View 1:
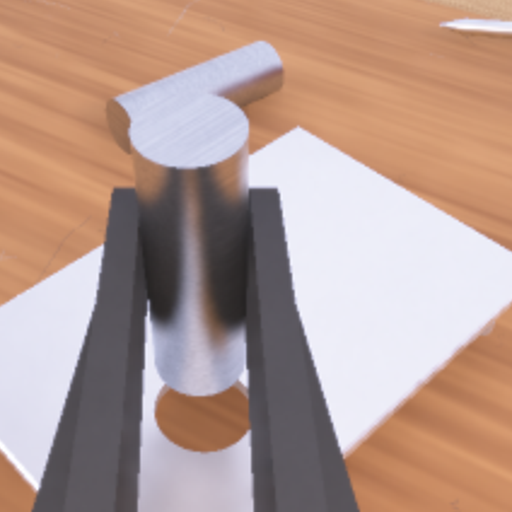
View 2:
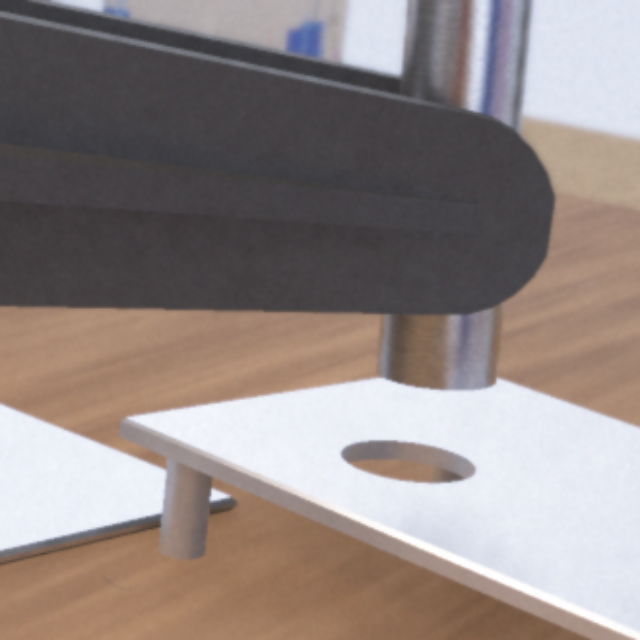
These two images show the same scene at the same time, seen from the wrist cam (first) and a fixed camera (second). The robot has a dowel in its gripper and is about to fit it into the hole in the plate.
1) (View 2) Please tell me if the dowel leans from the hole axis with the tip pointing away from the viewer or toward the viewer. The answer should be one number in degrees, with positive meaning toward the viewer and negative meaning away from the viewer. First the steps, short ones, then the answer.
If it were straight, the dowel would be seen about 75° from end-on
It's seen about 77° from end-on
Its top leans 77 - 75 = 2° away from the viewer, so its tip points toward the viewer
Final answer: 2
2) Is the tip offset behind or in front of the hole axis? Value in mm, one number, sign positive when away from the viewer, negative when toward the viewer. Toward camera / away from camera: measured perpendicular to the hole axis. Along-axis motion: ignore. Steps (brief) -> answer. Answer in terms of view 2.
View 2: tip at [436, 376], hole at [408, 461]
View 1: tip at [200, 357], hole at [204, 408]
Let g be the gap along the axis, d the offset away from view 2's camera, and s the offset to the right in view 2
s ≈ 1.7 mm
In view 2 it looks 9.2 mm out along the axis: 0.96 g + 0.29 d = 9.2
In view 1 it looks -0.6 mm across the axis (right is positive): -0.99 d + 0.1 s = -0.6
Solving: g = 9.3 mm, d = 0.8 mm
Final answer: 0.8
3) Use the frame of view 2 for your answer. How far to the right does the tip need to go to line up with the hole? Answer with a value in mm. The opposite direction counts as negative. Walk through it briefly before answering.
Tip at [436, 376], hole at [408, 461]
Gap along the axis ≈ 9.3 mm
Pushed straight in, it lands at [424, 461]
Its miss has a component of 16.3 px to the right
Scale that way ≈ 9.52 px/mm
Offset = 16.3 / 9.52 = 1.7 mm
Final answer: -1.7
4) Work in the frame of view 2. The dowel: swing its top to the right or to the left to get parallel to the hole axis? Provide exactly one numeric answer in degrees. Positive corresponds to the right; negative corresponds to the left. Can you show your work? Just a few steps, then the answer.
Tip at [436, 376]
30 mm back along its center line: [462, 86]
If it were straight, that would be at [474, 88]
The difference has a component of 12.4 px to the left
At about 9.97 px/mm, that's 12.4 / 9.97 = 1.2 mm
Its top leans asin(1.2 / 30) = 2° that way, so its tip points to the right
Final answer: 2
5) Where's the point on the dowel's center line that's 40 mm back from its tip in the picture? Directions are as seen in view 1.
[189, 128]
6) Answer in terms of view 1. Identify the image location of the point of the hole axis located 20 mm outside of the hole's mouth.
[205, 315]
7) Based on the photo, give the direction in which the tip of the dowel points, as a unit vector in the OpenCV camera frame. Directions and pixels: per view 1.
[0.03, 0.72, 0.70]
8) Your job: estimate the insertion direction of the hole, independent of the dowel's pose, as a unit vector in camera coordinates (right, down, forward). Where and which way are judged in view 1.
[0.00, 0.74, 0.67]
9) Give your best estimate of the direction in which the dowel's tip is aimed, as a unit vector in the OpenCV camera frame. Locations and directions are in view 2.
[-0.09, 0.96, 0.26]
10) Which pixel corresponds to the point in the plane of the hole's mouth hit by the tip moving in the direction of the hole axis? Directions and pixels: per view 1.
[200, 398]
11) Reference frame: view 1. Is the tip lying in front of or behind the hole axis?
behind
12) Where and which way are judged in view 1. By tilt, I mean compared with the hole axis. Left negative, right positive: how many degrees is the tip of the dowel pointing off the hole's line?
2°
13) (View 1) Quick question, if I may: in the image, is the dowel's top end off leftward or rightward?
It is off 2° leftward.
